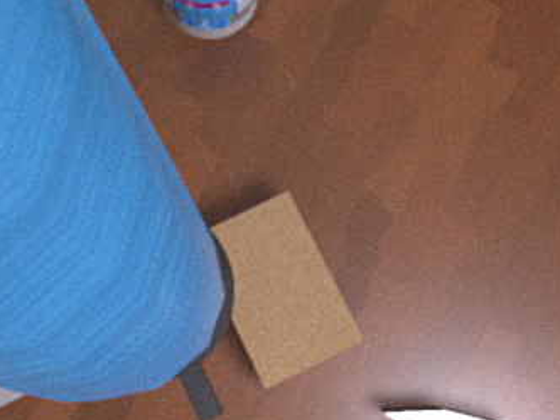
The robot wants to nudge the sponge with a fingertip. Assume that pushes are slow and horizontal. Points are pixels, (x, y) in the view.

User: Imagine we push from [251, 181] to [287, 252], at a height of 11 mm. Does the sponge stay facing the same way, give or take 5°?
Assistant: No
